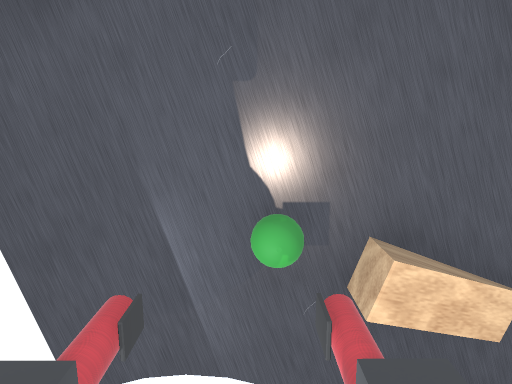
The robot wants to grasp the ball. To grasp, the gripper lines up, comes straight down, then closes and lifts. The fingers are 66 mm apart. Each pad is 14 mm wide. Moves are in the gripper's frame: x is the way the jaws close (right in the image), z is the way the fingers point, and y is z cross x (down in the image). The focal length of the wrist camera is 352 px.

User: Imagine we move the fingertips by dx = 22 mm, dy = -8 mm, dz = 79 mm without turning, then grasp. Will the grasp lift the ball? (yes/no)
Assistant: no
